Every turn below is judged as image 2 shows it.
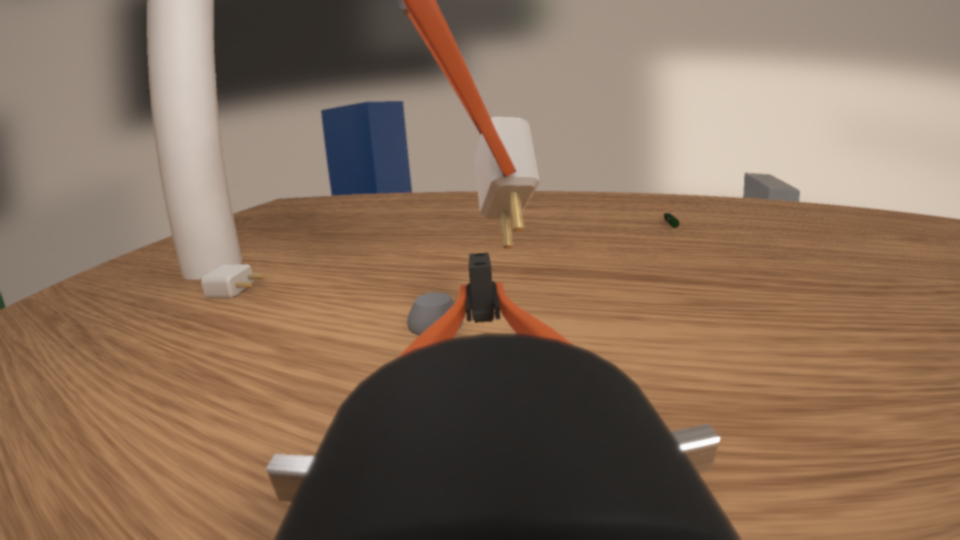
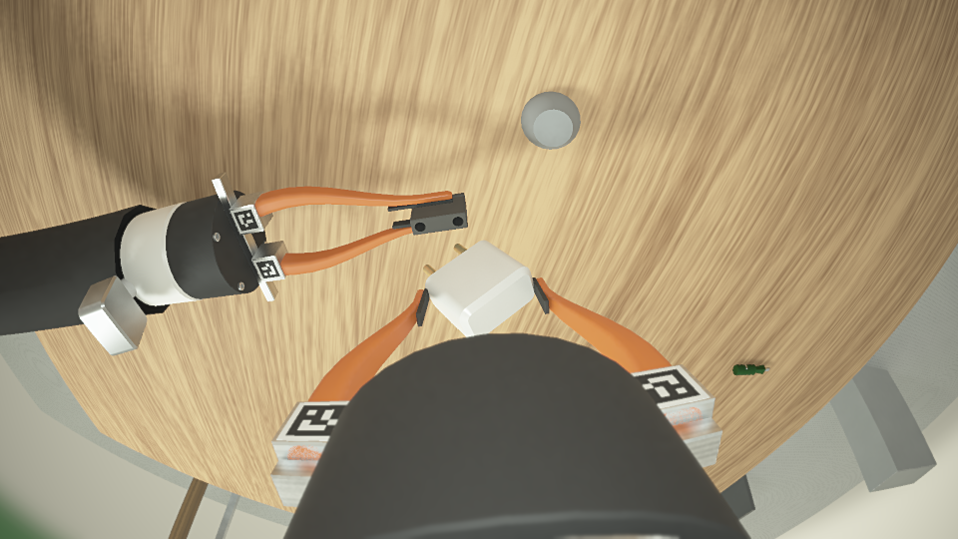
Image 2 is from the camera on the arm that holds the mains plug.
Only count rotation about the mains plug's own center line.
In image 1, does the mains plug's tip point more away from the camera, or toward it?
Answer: Toward

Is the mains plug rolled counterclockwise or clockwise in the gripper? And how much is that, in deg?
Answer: Counterclockwise, 14 degrees

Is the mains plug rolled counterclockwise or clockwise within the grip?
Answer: Counterclockwise
